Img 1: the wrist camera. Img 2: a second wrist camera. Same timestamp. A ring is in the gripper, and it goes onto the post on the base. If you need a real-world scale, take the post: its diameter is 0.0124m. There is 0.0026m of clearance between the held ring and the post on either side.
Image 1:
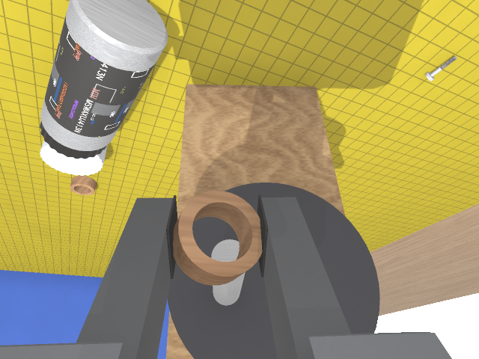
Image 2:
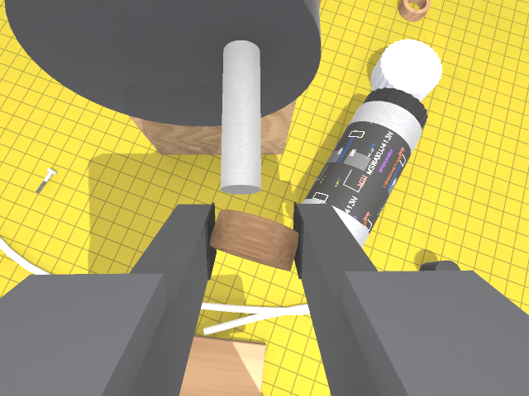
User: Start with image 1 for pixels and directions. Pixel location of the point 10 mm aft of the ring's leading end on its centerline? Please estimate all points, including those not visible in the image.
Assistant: [222, 231]

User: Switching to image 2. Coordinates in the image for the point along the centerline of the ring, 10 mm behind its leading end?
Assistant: [249, 255]

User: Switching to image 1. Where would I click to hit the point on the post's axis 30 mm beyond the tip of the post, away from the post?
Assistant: [233, 218]

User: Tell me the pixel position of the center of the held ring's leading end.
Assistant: [212, 243]

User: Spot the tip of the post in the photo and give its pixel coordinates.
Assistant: [229, 257]

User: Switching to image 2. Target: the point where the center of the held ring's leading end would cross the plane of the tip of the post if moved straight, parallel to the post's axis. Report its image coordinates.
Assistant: [259, 190]

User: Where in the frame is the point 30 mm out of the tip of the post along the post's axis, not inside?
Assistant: [240, 291]

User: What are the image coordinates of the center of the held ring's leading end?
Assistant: [259, 223]

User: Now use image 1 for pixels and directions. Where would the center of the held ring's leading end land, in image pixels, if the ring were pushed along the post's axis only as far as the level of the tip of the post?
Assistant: [212, 254]

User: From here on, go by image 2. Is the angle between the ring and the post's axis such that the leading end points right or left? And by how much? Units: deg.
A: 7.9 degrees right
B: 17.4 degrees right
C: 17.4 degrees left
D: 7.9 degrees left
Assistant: B

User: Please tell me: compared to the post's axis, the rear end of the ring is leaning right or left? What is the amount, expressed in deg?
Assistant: left, 17.4 degrees

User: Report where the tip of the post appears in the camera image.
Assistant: [240, 189]

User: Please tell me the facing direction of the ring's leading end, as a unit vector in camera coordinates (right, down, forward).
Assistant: [0.29, -0.93, 0.24]

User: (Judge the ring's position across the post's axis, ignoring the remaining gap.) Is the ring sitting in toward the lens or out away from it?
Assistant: out

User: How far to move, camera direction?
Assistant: 1 mm toward the camera.

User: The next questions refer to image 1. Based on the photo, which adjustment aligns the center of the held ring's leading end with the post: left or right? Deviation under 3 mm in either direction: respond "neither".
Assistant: right
